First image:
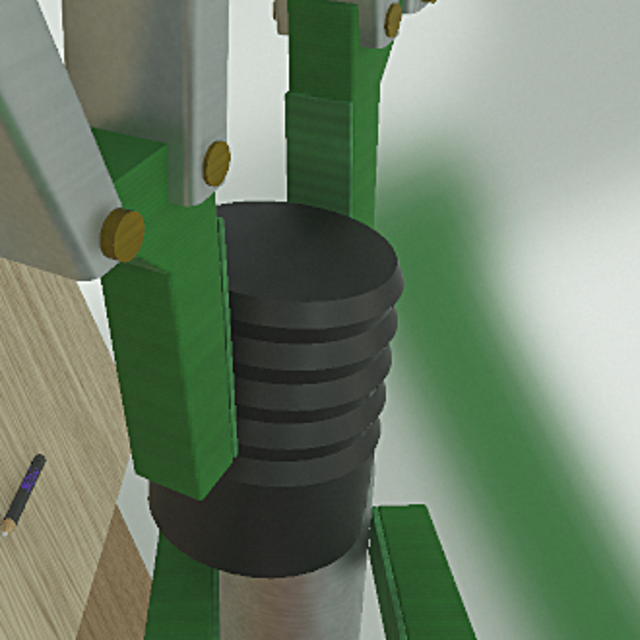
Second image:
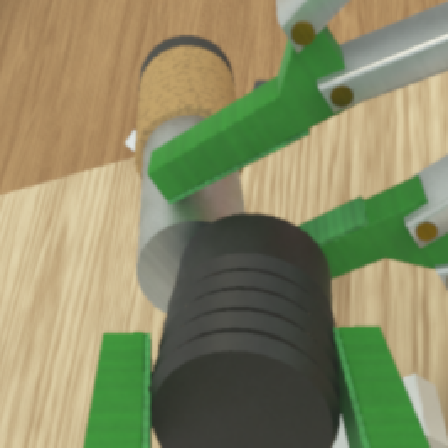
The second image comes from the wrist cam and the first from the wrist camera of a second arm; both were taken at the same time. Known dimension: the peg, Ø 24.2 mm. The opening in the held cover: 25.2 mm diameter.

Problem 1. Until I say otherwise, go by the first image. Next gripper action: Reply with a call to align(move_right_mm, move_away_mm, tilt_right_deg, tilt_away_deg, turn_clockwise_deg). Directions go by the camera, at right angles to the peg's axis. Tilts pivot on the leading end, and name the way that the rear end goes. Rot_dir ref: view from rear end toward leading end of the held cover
align(5.7, 10.5, -4, -7, 0)

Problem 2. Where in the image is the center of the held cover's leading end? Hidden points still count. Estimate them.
(255, 499)

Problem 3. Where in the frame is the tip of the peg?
(295, 460)

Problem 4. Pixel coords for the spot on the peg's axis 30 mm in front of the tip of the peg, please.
(301, 300)

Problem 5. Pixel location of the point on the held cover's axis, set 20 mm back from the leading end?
(268, 381)

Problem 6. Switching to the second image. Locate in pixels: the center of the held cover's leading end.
(254, 278)

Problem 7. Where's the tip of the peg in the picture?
(195, 271)

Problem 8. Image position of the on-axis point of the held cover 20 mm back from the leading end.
(248, 342)

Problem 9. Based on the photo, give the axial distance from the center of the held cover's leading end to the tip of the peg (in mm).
2.3

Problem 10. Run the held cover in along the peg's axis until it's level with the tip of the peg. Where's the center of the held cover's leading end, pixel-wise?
(253, 271)

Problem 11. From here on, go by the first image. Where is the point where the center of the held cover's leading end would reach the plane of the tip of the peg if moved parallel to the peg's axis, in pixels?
(255, 511)
